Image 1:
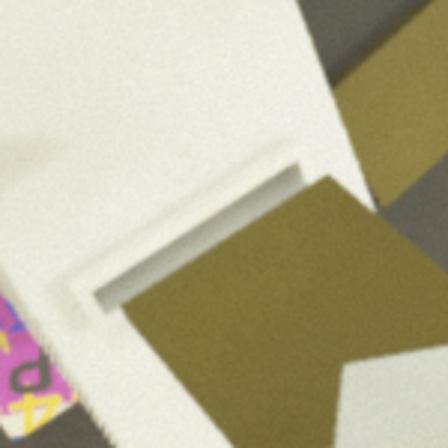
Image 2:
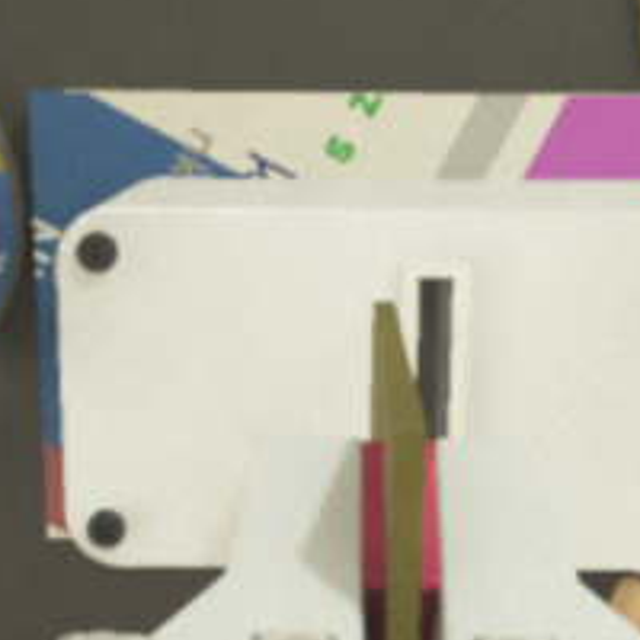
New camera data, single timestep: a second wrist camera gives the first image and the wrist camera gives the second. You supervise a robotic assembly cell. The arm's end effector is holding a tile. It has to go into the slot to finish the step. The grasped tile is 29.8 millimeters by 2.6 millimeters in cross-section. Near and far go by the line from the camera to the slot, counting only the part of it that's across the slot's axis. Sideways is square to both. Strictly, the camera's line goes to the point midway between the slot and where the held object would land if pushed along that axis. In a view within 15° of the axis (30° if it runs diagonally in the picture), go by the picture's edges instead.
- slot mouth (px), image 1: (202, 237)
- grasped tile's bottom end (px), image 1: (228, 245)
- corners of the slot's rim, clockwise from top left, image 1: (90, 292), (297, 159), (308, 185), (105, 317)
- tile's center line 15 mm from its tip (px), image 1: (288, 305)
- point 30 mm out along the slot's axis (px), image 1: (315, 354)
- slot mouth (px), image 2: (432, 400)
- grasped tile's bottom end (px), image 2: (380, 423)
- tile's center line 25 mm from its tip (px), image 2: (386, 475)
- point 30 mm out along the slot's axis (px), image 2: (449, 455)
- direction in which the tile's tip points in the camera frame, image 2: [0.01, -0.27, 0.96]
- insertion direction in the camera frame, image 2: [0.01, -0.27, 0.96]
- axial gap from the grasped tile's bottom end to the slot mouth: 13.5 mm
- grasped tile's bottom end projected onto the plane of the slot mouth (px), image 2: (377, 400)
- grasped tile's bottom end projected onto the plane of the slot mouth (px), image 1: (180, 196)
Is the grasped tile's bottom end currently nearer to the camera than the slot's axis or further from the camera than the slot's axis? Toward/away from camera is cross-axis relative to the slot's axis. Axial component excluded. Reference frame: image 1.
nearer
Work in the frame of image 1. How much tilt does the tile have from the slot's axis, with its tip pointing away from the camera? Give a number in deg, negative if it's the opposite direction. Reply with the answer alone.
0
